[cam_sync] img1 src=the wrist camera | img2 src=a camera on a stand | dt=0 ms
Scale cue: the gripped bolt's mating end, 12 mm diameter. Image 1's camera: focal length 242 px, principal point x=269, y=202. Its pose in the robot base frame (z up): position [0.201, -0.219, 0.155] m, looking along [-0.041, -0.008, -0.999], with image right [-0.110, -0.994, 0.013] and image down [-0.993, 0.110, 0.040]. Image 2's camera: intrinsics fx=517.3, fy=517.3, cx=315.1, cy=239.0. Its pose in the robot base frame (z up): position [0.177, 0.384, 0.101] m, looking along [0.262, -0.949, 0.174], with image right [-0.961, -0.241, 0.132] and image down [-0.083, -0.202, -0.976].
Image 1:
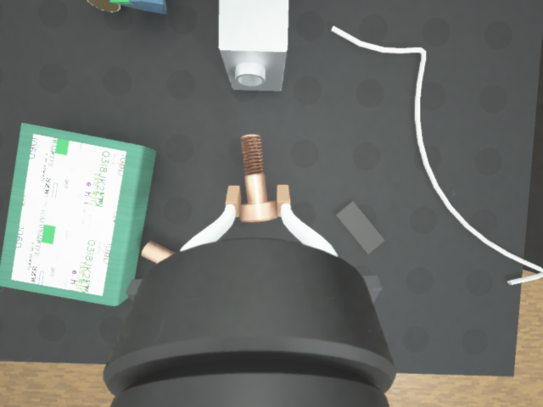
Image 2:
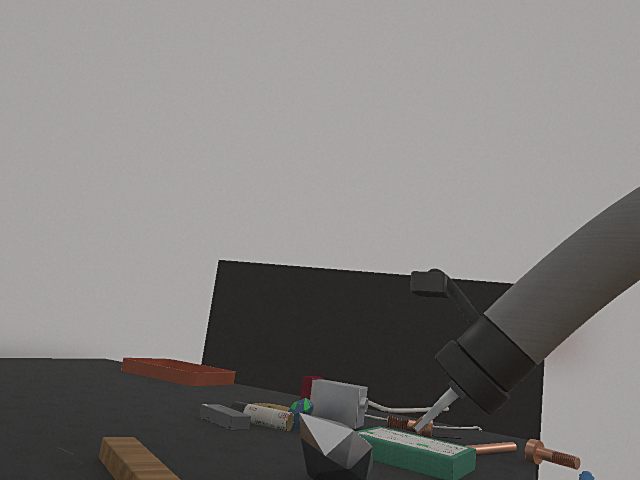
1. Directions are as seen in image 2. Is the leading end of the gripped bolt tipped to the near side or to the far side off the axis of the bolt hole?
near side
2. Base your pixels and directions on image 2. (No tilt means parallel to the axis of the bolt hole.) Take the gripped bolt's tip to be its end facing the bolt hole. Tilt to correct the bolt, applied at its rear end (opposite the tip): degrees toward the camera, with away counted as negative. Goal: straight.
7°
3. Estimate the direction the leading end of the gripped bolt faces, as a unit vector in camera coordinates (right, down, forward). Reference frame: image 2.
[-0.96, -0.09, 0.27]
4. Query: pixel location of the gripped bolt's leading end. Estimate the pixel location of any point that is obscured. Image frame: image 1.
x=250, y=136
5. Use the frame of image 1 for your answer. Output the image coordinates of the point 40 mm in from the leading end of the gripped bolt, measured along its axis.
x=258, y=205
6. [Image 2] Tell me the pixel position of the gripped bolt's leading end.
x=387, y=421
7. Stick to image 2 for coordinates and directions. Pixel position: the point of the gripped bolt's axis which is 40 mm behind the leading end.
x=424, y=428
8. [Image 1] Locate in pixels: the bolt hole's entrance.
x=250, y=80
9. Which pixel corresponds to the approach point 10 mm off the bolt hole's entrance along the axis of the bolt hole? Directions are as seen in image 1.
x=249, y=100
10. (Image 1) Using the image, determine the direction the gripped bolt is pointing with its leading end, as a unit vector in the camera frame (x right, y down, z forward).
[-0.11, -0.99, -0.05]
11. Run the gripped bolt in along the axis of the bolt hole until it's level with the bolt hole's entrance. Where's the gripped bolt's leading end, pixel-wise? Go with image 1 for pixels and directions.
x=251, y=91
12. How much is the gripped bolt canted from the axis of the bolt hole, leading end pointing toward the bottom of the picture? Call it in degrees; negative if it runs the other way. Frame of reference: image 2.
1
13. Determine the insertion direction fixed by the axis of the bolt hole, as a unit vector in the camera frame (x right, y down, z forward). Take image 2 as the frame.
[-0.92, -0.06, 0.38]
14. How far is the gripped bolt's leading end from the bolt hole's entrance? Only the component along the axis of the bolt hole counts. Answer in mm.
25.7 mm
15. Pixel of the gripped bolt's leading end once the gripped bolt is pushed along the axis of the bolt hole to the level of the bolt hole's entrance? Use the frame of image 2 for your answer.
x=365, y=417
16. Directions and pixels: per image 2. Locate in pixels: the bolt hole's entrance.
x=366, y=405
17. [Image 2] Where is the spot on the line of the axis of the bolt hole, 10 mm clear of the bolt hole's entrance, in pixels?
x=375, y=406
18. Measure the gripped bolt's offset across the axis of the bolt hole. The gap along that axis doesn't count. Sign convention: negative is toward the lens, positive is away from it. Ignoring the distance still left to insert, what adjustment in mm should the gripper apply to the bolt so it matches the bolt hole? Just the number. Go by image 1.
-13.0
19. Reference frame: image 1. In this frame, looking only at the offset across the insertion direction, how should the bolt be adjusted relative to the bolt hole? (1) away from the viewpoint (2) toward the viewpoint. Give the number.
2
